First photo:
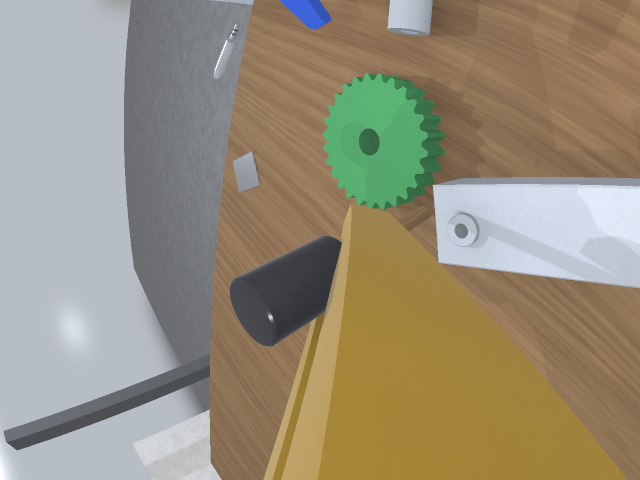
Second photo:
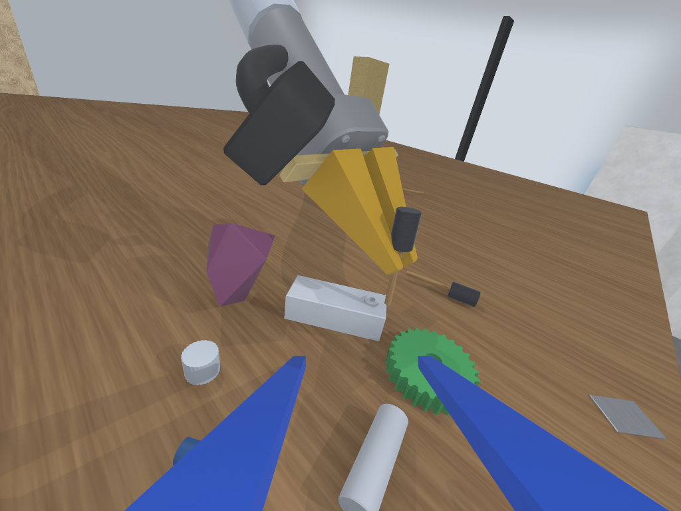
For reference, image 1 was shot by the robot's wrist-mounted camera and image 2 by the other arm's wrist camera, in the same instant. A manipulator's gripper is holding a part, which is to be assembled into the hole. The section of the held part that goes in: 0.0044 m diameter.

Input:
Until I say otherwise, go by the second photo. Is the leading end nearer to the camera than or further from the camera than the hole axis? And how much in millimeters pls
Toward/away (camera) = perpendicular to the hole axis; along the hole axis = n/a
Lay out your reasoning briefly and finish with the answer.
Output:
The second photo: leading end at (387, 303), hole at (372, 299)
The first photo: leading end at (425, 212), hole at (461, 231)
Let g be the gap along the axis, d the offset away from the second photo's camera, and s the offset to the right in the second photo
s ≈ 11.0 mm
In the second photo it looks 0.0 mm out along the axis: 0.8 g + 0.6 d - 0.02 s = 0.0
In the first photo it looks -10.1 mm across the axis (down is positive): 0.84 d - 0.54 s = -10.1
Solving: g = 4.0 mm, d = -5.0 mm
Final answer: 5.0 mm nearer

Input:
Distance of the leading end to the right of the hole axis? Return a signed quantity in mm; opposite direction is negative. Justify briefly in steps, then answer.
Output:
Leading end at (387, 303), hole at (372, 299)
Gap along the axis ≈ 4.0 mm
Pushed straight in, it lands at (386, 307)
Its miss has a component of 16.0 px to the right
Scale that way ≈ 1.45 px/mm
Offset = 16.0 / 1.45 = 11.0 mm
Final answer: 11.0

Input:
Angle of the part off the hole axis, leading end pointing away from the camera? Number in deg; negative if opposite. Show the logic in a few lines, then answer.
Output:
Leading end at (387, 303)
50 mm back along its center line: (403, 234)
If it were straight, that would be at (407, 238)
The difference has a component of 3.4 px further from the camera
At about 0.66 px/mm, that's 3.4 / 0.66 = 5.2 mm
Its rear end leans asin(5.2 / 50) = 6° that way, so its leading end points nearer to the camera
Final answer: -6

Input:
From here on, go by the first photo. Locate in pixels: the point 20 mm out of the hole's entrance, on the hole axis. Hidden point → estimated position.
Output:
(427, 247)

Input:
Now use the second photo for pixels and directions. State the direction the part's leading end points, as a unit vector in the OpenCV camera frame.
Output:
[-0.13, 0.91, 0.40]

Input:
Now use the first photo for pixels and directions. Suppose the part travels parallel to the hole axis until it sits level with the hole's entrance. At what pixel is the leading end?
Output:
(431, 210)
